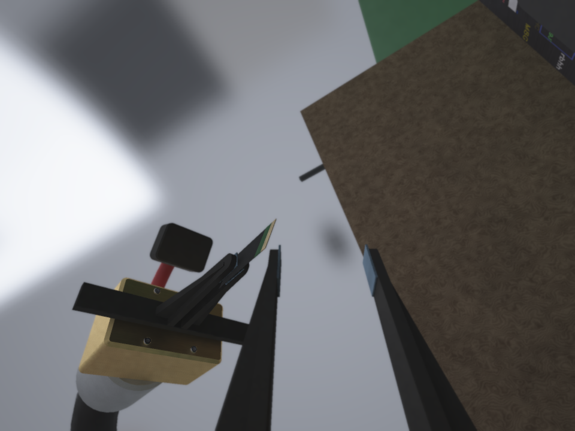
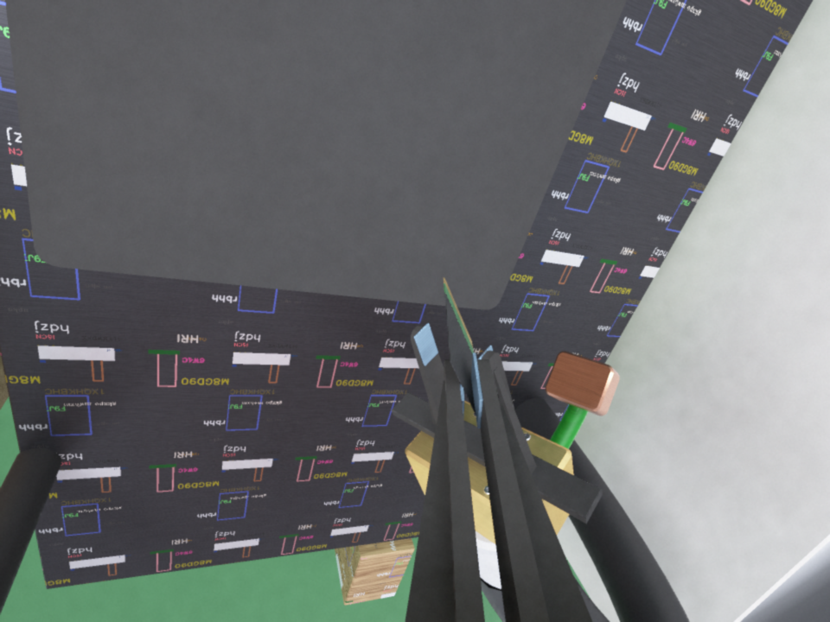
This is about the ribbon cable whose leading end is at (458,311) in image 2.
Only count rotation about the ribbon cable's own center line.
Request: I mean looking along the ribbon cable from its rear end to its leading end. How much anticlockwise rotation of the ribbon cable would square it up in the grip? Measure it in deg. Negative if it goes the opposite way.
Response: -21
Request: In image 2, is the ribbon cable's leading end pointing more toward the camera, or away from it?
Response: Away
